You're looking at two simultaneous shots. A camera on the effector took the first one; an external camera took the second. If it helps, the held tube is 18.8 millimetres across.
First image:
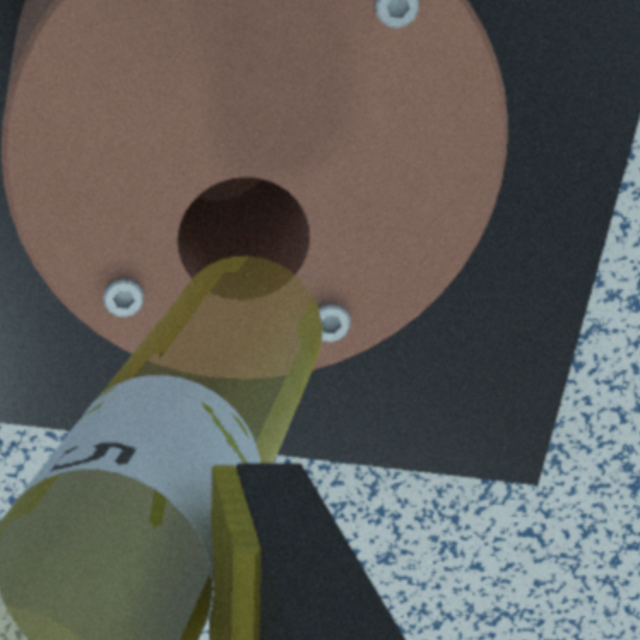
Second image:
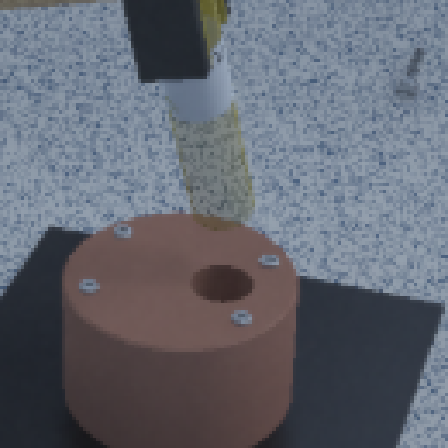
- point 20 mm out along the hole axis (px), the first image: (259, 295)
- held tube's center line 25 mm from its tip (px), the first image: (210, 391)
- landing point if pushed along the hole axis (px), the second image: (220, 288)
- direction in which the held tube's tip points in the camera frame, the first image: [0.28, -0.21, 0.93]
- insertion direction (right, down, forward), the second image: [0.00, 0.84, 0.55]
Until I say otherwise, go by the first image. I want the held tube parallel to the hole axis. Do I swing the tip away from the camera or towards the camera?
towards
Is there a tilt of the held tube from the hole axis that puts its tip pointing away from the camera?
yes
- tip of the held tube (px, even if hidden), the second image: (223, 208)
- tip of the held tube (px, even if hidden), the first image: (249, 325)
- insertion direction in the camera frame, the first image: [0.00, -0.35, 0.94]
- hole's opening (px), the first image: (243, 239)
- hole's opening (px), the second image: (221, 283)
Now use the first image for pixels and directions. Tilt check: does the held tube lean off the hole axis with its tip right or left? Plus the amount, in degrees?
14° right
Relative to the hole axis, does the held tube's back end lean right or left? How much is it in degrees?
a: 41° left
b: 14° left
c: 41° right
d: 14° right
b
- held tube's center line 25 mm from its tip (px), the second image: (211, 151)
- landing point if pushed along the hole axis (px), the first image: (227, 239)
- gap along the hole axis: 29 mm
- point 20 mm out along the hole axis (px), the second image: (223, 229)
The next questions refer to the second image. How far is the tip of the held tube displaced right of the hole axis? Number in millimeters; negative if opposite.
0
